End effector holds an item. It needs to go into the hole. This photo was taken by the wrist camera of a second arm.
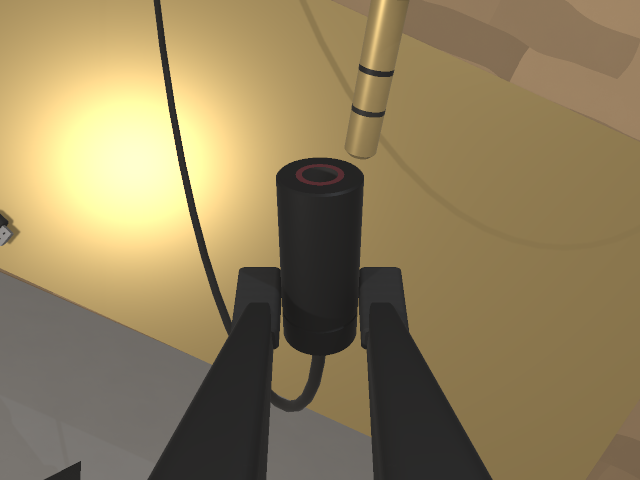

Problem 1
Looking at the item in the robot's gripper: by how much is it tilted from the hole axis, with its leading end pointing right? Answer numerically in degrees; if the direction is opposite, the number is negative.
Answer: -8

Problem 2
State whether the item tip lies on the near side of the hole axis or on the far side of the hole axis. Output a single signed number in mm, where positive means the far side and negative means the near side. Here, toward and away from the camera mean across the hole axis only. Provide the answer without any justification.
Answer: 8.6

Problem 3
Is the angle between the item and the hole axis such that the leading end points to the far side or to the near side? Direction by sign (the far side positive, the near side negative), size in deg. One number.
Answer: 2

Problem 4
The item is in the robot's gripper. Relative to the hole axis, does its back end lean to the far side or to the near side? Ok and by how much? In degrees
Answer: Near side, 2 deg

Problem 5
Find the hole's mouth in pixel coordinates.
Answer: (320, 174)

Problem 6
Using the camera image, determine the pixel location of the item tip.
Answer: (359, 154)

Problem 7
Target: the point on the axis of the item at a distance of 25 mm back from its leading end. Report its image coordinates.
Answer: (385, 21)

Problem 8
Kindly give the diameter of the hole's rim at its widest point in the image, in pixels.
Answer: 36 px

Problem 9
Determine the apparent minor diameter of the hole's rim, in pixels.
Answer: 16 px

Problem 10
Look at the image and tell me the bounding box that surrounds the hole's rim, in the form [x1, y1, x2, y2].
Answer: [301, 166, 338, 182]

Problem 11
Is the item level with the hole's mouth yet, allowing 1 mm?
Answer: Yes

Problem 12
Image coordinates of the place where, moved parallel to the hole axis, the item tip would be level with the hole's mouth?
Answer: (359, 156)

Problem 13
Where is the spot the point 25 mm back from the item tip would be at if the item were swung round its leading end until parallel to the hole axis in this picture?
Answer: (365, 18)
